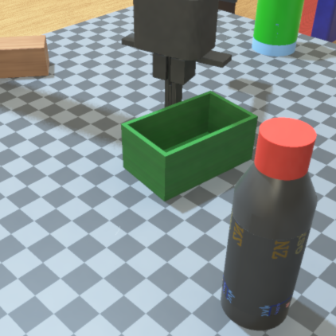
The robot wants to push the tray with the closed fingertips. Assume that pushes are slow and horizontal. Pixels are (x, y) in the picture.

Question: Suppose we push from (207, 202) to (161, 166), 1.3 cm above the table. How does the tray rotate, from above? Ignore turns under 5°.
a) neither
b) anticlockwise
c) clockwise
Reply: c

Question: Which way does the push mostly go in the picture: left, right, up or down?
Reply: left
